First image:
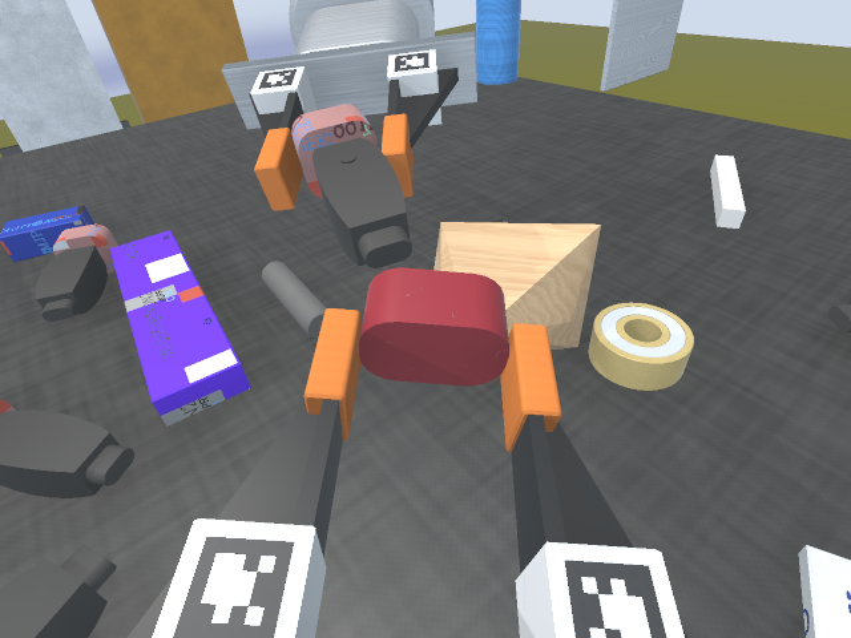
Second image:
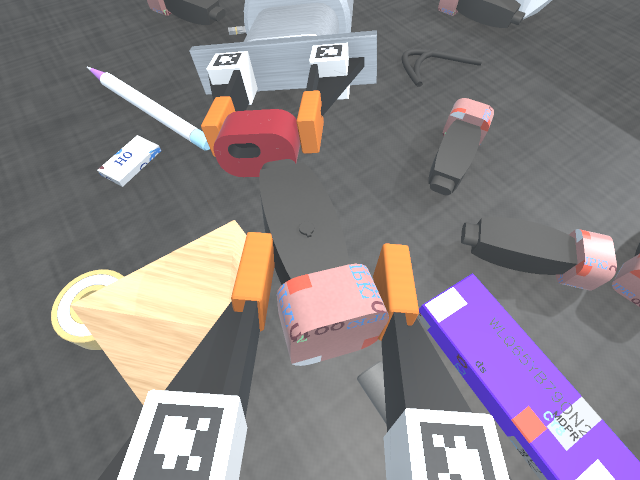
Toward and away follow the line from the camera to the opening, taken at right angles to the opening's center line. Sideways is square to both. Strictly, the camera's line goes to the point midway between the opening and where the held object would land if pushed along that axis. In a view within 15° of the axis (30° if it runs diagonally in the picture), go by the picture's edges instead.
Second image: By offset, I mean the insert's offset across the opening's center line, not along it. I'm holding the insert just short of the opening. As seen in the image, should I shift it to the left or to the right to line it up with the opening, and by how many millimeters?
To the left, 13.4 mm

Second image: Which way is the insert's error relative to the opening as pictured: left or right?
Right

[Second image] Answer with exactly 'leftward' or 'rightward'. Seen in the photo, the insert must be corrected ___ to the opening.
leftward

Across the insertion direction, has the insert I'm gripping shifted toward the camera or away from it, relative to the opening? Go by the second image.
It has shifted toward the camera.

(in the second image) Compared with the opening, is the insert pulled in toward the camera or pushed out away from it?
Pulled in

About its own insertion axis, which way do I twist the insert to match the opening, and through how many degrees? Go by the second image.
Counterclockwise, through 9.4 degrees.

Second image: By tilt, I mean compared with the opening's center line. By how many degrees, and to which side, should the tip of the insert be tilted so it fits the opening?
21.6° to the right
